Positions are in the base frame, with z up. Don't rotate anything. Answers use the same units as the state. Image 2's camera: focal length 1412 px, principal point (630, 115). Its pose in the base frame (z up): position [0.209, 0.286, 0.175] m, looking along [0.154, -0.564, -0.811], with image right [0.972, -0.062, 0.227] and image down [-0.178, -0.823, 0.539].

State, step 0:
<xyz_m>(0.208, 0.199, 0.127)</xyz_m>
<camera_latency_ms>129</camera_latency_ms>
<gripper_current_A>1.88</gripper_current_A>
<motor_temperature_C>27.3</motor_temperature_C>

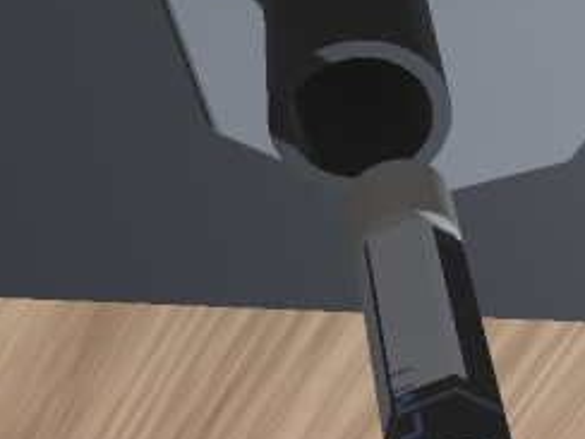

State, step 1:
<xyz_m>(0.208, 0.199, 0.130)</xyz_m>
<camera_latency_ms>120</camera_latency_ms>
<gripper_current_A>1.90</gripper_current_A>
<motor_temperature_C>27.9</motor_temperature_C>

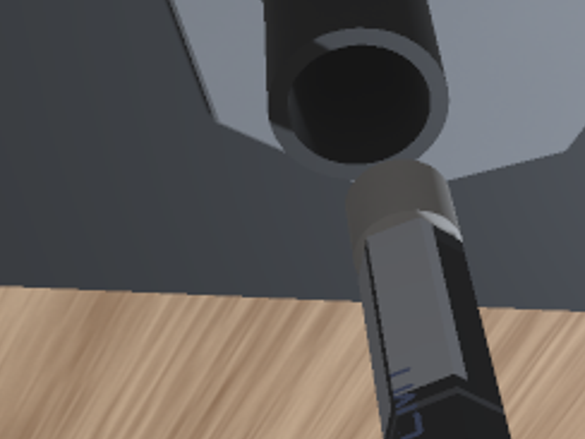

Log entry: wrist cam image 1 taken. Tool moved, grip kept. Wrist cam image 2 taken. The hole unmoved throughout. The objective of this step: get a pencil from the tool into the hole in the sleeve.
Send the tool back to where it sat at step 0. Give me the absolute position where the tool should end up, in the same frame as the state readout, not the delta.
(0.208, 0.199, 0.127)
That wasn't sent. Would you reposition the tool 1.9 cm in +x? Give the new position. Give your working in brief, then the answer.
Now at (0.208, 0.199, 0.130)
Move by (0.019, 0.000, 0.000)
x: 0.208 + 0.019 = 0.227
y: 0.199 + 0.000 = 0.199
z: 0.130 + 0.000 = 0.130
Answer: (0.227, 0.199, 0.130)
